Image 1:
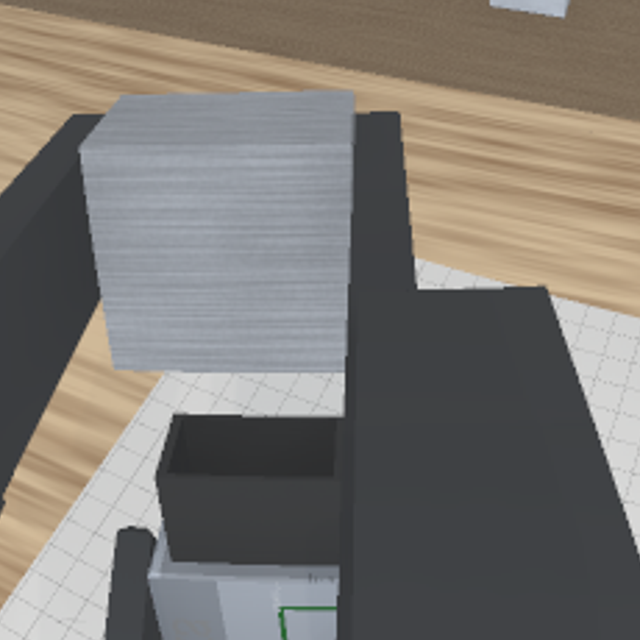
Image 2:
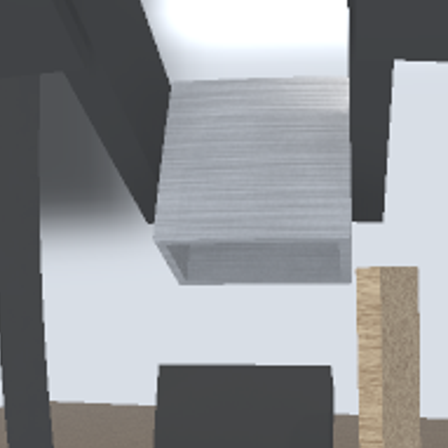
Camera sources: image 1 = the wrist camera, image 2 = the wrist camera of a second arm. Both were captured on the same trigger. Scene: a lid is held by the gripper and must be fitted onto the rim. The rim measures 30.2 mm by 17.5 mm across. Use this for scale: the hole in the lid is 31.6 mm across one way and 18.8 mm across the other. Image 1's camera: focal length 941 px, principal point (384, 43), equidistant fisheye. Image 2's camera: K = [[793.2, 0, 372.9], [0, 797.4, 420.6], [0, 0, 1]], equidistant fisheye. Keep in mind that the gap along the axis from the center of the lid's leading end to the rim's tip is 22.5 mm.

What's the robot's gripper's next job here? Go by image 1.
It's lined up and straight, so push it straight on.

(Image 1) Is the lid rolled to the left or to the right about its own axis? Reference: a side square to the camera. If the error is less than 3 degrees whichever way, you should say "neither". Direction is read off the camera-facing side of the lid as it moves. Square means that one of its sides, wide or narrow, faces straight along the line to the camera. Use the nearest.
left
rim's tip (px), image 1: (254, 446)
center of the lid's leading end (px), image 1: (243, 332)
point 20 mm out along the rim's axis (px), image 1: (243, 346)
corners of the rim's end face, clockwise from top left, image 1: (173, 413), (347, 415), (345, 481), (154, 476)
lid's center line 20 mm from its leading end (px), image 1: (232, 214)
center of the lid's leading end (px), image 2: (257, 263)
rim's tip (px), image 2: (250, 377)
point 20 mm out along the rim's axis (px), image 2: (255, 275)
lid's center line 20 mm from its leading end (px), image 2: (262, 171)
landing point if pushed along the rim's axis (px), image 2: (251, 377)
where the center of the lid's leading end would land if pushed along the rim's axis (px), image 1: (255, 446)
